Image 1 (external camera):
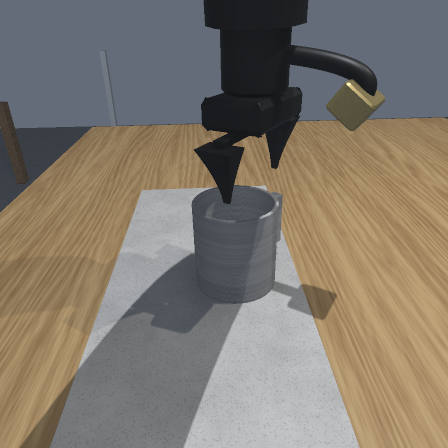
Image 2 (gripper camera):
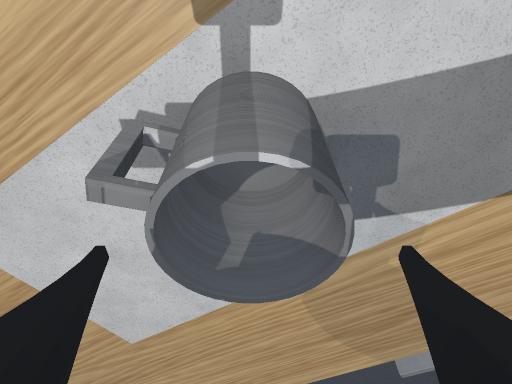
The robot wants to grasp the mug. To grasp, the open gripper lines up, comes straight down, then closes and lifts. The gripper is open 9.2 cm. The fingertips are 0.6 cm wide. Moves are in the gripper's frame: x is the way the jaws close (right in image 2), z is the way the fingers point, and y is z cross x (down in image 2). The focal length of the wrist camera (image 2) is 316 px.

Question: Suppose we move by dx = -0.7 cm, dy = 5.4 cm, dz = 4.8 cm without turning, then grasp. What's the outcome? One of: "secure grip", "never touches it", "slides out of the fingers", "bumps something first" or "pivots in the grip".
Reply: slides out of the fingers

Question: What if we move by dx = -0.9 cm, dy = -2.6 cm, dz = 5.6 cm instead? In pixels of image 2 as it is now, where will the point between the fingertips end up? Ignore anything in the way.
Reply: [232, 103]

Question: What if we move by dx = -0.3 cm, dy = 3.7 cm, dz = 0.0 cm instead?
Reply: [245, 316]

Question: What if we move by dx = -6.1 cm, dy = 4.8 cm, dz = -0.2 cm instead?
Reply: [100, 337]
